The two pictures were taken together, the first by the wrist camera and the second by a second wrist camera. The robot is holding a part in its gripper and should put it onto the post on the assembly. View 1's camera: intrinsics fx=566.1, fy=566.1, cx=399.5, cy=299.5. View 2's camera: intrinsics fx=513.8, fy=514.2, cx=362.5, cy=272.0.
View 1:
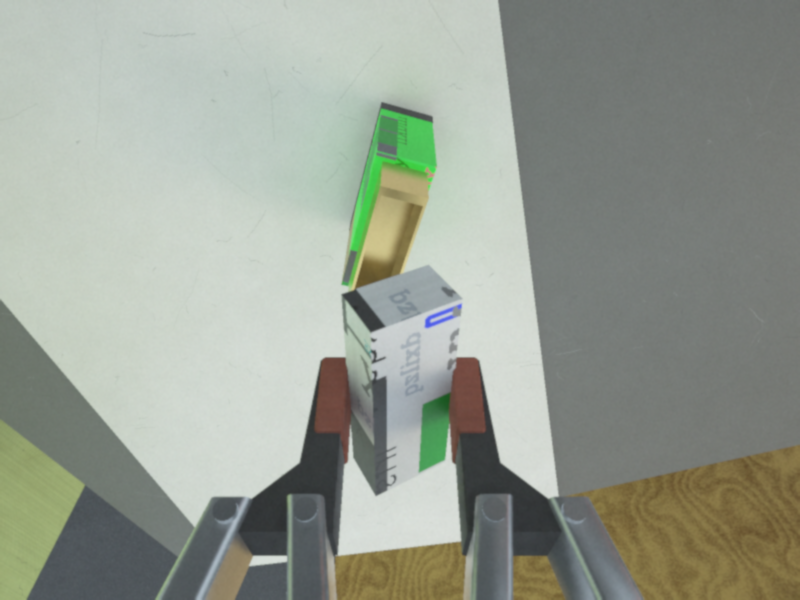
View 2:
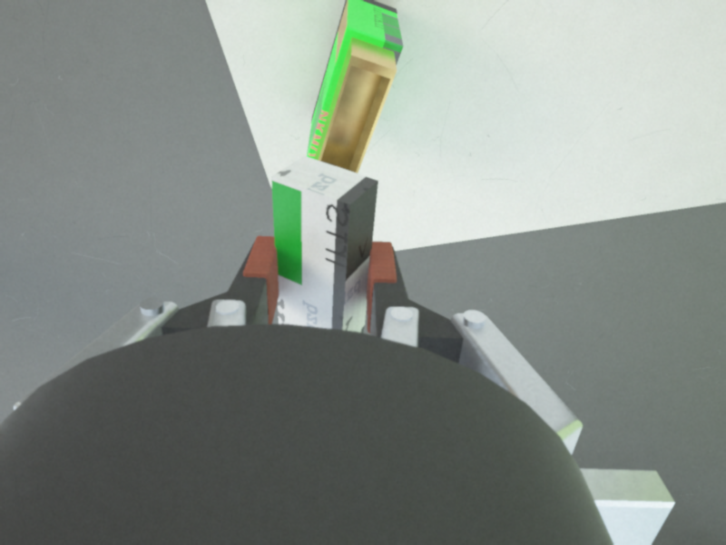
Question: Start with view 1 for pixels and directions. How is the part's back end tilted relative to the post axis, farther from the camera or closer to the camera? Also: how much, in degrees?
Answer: farther, 1°
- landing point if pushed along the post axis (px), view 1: (391, 238)
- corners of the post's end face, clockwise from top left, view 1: (380, 185), (428, 198), (386, 320), (345, 311)
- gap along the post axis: 61.0 mm
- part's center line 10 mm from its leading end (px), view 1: (406, 398)
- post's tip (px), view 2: (349, 133)
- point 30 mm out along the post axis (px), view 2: (348, 177)
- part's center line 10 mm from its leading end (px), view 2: (316, 280)
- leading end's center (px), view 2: (336, 261)
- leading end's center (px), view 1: (386, 370)
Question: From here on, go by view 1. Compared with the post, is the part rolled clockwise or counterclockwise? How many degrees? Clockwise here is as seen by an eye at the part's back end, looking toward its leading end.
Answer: counterclockwise, 16°
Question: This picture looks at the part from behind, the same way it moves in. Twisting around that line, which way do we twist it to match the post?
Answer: Clockwise.
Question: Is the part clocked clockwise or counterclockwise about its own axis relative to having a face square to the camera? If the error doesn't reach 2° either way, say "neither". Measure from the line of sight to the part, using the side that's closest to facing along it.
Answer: clockwise
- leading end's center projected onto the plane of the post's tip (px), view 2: (341, 154)
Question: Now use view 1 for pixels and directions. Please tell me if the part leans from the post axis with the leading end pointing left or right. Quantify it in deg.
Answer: left, 30°
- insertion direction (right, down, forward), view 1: [0.01, -0.61, 0.79]
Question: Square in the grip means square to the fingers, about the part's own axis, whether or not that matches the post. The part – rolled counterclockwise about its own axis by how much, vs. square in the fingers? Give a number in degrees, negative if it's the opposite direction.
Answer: -1
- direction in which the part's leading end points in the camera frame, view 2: [0.49, -0.52, 0.70]
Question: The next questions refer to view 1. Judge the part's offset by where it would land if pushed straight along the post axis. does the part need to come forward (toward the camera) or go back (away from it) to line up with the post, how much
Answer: back, 8.2 mm
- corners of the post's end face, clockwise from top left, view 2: (351, 55), (396, 70), (348, 198), (309, 187)
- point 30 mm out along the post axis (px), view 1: (380, 315)
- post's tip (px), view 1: (383, 259)
